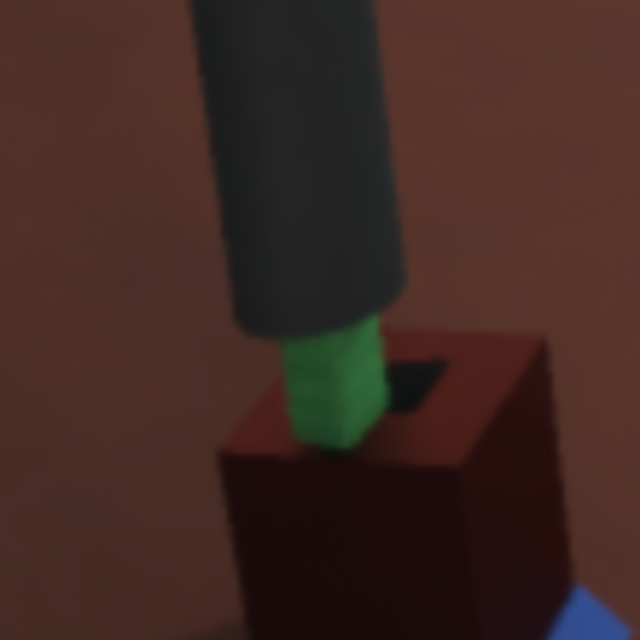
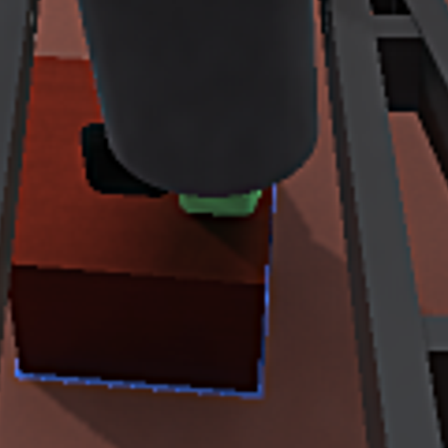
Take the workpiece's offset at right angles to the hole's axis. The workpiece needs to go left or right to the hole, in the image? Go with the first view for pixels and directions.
Right

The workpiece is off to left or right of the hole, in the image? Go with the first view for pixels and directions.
Left

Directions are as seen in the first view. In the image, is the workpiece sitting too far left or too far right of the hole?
Left

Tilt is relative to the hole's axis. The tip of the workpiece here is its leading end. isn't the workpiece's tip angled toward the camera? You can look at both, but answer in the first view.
yes

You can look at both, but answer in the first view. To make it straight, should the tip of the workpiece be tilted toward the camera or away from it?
The tip should be tilted 4.1° away from the camera.

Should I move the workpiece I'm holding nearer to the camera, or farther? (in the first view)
I should move it farther.

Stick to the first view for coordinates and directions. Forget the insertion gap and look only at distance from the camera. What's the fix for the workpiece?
Move it away from the camera.

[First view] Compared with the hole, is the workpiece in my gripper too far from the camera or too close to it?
It's too close to the camera.
